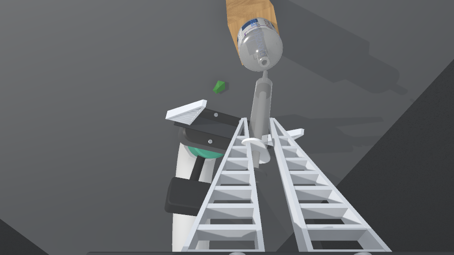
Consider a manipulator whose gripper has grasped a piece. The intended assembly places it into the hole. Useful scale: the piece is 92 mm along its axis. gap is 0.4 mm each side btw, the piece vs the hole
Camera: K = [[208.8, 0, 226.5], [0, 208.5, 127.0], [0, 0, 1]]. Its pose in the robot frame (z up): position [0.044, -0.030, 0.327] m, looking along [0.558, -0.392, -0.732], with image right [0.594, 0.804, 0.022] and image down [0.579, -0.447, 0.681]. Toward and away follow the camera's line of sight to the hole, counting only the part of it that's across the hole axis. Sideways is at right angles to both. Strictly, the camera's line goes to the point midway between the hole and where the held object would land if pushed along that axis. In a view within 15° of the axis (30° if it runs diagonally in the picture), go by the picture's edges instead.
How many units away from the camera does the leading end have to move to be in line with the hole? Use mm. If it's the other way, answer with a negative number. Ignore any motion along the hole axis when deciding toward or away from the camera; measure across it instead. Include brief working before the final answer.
Leading end at (265, 71), hole at (264, 62)
Gap along the axis ≈ 8.7 mm
Pushed straight in, it lands at (263, 66)
Its miss has a component of 3.7 px farther from the camera
Scale that way ≈ 1.09 px/mm
Offset = 3.7 / 1.09 = 3.4 mm
Final answer: -3.4

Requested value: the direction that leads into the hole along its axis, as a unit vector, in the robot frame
[0.00, 0.00, -1.00]

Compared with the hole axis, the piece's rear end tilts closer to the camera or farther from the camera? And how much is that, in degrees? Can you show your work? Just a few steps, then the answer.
Leading end at (265, 71)
50 mm back along its center line: (260, 118)
If it were straight, that would be at (278, 110)
The difference has a component of 3.1 px farther from the camera
At about 1.17 px/mm, that's 3.1 / 1.17 = 2.6 mm
Its rear end leans asin(2.6 / 50) = 3° that way, so its leading end points closer to the camera
Final answer: Farther, 3°

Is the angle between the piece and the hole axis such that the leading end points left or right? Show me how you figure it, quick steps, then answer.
Leading end at (265, 71)
50 mm back along its center line: (260, 118)
If it were straight, that would be at (278, 110)
The difference has a component of 19.6 px left
At about 1.59 px/mm, that's 19.6 / 1.59 = 12.3 mm
Its rear end leans asin(12.3 / 50) = 14° that way, so its leading end points right
Final answer: Right

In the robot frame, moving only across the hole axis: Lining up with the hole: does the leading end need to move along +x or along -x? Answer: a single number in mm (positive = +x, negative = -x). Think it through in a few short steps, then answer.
Move right ≈ 1.6 mm, along [0.23, 0.97, 0.00]
Move farther from the camera ≈ -3.4 mm, along [0.97, -0.23, 0.00]
x: 1.6 × 0.23 + -3.4 × 0.97 = -2.9 mm
Final answer: -2.9

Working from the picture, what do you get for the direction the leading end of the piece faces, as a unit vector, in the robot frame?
[0.00, 0.25, -0.97]

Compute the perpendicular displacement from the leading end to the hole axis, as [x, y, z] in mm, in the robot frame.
[-3.0, 2.4, 0.0]
